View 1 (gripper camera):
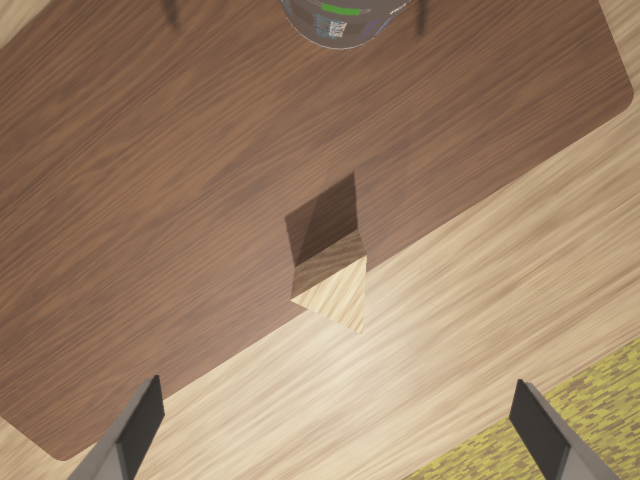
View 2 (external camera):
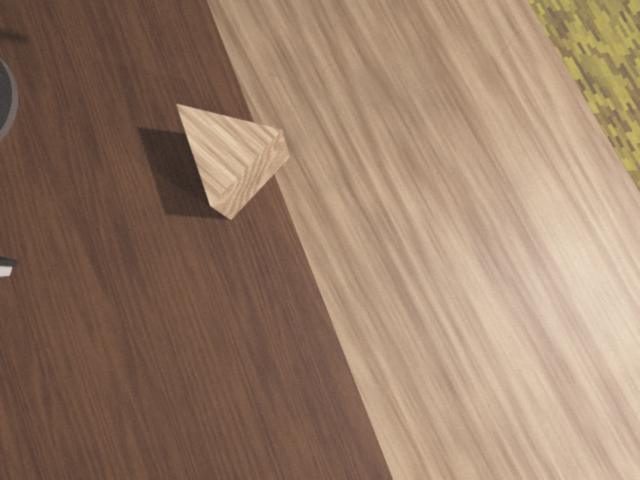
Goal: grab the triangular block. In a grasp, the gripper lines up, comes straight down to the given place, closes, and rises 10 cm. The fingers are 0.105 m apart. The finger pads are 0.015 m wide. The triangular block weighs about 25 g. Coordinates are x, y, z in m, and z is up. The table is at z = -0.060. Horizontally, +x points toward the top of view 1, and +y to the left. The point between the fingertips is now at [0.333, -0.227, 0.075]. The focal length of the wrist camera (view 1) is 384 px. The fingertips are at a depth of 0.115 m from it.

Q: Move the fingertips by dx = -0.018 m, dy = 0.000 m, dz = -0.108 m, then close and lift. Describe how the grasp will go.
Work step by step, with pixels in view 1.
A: Open fingertips: [237, 284] and [418, 287]
Their height above the table: 0.027 m
Way in: clear.
The fingers overlap it by 0.017 m from their tips.
Width at the pads: 0.039 m
Once gripped, the pads press on it head-on.
Weight: about 25 g
Center of mass: [337, 280], 0.007 m horizontally from the middle of where it's gripped
The pads can hold that.
Answer: It's held firmly, and lifts cleanly.

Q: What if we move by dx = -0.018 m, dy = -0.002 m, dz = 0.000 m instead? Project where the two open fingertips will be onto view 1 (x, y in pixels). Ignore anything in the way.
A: [177, 441] and [509, 444]

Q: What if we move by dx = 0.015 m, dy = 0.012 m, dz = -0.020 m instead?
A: [142, 316] and [455, 320]

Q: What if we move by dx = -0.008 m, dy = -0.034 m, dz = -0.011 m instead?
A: [279, 390] and [592, 393]

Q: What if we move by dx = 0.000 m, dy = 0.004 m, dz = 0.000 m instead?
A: [148, 395] and [498, 398]

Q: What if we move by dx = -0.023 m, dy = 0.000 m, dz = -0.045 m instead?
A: [209, 362] and [453, 365]
